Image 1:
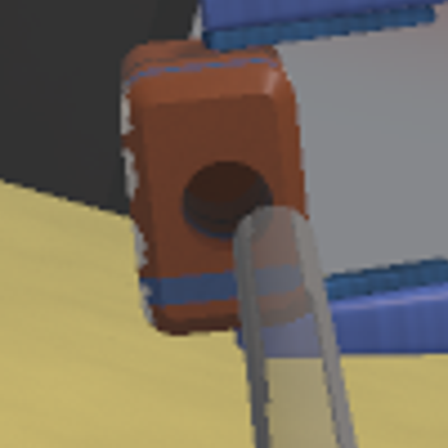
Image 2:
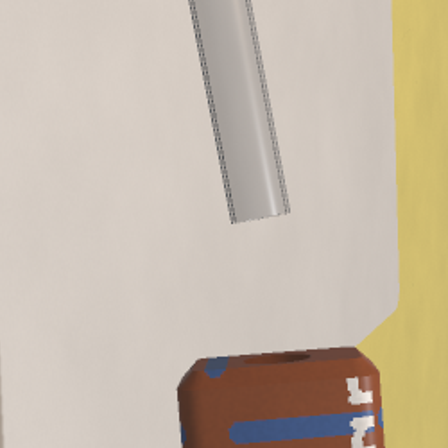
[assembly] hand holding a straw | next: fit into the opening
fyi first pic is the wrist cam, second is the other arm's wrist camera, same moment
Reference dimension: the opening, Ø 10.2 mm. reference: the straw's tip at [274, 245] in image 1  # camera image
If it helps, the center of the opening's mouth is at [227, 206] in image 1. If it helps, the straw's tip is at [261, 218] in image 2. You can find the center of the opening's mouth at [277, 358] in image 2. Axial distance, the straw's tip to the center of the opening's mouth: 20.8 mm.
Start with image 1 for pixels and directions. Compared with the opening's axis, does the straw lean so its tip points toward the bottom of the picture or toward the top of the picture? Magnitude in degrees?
6 degrees up

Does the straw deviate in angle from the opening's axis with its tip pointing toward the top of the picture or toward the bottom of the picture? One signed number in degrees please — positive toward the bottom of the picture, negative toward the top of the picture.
-6

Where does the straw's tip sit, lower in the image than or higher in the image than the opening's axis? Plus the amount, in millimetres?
0.3 mm lower

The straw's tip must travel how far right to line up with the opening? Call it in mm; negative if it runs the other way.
-4.1

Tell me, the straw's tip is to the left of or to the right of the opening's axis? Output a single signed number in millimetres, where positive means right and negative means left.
4.1
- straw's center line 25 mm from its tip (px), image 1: [286, 325]
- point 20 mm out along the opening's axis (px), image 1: [234, 241]
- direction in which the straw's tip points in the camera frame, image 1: [-0.08, -0.34, 0.94]
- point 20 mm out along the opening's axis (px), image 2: [266, 223]
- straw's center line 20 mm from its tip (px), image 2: [234, 78]
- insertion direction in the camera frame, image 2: [0.07, 0.99, 0.08]
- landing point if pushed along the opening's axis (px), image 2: [272, 362]
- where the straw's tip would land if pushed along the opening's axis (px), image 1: [264, 208]

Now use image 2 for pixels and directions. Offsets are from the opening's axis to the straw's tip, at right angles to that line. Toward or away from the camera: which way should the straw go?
Away from the camera

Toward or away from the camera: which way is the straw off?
Toward the camera
